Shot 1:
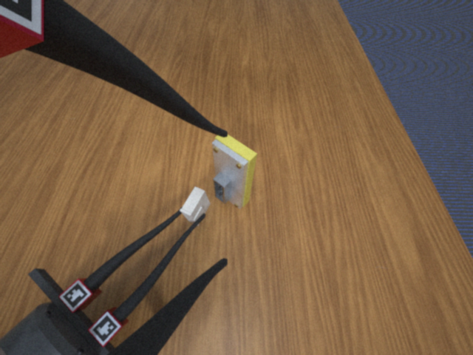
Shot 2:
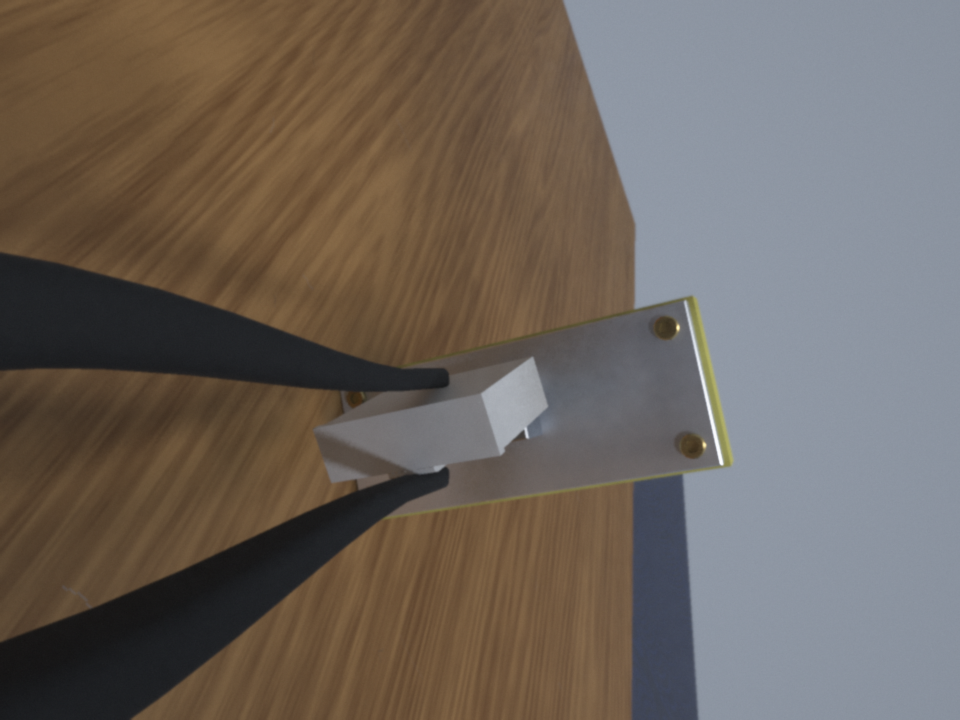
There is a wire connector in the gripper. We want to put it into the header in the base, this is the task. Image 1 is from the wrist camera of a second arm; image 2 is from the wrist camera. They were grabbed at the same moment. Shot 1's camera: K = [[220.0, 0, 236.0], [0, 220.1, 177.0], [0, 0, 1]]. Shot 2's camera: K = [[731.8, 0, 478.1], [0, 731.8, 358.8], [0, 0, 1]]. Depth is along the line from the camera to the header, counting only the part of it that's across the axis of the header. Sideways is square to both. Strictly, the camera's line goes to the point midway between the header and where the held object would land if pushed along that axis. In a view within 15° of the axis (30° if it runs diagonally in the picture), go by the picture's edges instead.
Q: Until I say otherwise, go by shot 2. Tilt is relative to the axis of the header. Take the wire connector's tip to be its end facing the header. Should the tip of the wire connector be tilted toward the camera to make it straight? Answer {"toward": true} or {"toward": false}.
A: {"toward": false}
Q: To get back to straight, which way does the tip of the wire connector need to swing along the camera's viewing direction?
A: Away from the camera
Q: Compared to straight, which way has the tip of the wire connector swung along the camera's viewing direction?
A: Toward the camera
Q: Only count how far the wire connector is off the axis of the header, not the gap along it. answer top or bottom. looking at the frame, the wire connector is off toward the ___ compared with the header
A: top
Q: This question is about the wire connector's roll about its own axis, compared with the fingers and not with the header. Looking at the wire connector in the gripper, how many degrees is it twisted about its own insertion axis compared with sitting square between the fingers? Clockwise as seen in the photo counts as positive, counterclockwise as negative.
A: -12°
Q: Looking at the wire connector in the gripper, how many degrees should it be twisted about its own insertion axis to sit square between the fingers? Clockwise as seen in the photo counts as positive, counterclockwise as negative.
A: 12°
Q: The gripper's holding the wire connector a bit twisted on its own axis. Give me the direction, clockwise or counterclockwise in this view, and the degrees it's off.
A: Counterclockwise, 12°
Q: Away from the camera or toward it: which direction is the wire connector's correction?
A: Away from the camera.
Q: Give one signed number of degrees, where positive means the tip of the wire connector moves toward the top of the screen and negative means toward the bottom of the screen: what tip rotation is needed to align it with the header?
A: -14
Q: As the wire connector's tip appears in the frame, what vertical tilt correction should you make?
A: Tip tilted down
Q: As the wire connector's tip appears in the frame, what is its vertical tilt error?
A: Tip tilted up
